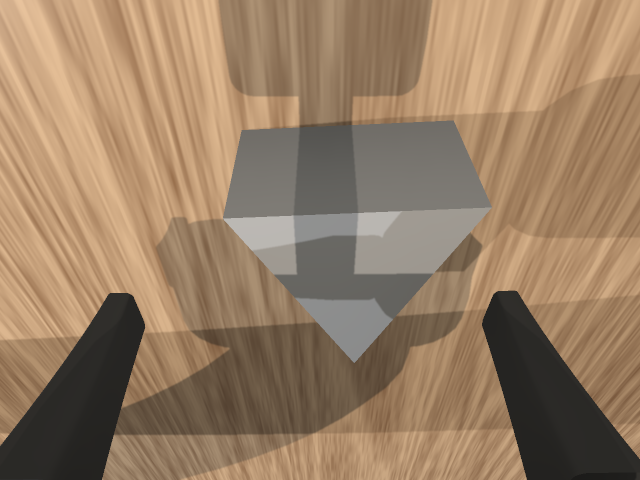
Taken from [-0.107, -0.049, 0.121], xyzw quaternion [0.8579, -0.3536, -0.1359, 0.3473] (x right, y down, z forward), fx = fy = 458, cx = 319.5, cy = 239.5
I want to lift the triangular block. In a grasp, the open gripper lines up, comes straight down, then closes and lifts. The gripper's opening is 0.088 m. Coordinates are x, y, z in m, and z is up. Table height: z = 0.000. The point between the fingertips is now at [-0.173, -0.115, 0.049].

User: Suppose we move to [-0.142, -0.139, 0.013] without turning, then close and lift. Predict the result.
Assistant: A finger hits the triangular block on the way in.

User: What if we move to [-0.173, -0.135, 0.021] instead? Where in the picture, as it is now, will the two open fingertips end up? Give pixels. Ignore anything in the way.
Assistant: [219, 266] and [495, 265]
